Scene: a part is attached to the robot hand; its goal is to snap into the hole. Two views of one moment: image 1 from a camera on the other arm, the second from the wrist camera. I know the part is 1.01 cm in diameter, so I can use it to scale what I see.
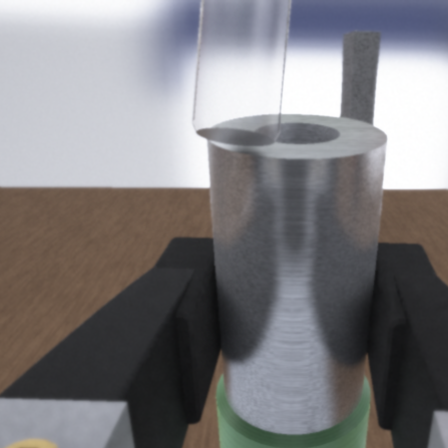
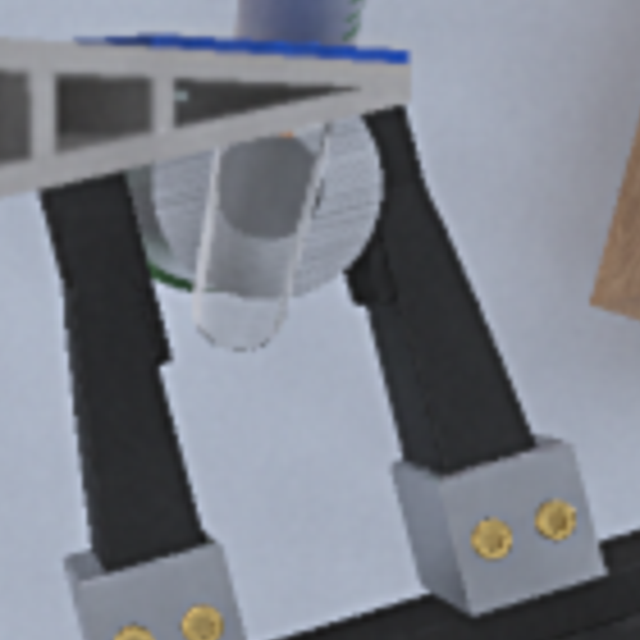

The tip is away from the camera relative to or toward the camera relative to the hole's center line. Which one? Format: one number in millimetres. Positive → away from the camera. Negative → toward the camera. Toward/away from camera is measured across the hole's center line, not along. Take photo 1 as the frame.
-11.6
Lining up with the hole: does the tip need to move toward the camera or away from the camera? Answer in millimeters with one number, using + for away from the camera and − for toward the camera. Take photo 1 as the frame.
11.6
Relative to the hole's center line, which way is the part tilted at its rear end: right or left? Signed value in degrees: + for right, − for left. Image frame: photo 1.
6
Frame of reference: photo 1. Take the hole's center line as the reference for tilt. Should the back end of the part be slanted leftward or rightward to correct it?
It should be slanted leftward.
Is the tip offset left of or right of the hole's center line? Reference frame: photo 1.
Left
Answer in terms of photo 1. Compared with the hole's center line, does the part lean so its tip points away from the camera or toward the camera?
Toward
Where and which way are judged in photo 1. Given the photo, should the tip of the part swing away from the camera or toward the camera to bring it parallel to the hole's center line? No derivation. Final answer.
Away
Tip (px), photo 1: [235, 137]
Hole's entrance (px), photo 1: [297, 132]
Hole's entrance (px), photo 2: [268, 184]
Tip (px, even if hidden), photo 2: [238, 311]
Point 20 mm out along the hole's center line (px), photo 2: [302, 184]
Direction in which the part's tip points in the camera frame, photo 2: [-0.15, 0.44, 0.88]
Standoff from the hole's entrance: 2.2 mm
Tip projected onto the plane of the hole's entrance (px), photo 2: [235, 309]
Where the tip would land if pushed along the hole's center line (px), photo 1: [236, 156]
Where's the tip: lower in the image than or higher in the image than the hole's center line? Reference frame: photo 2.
Lower
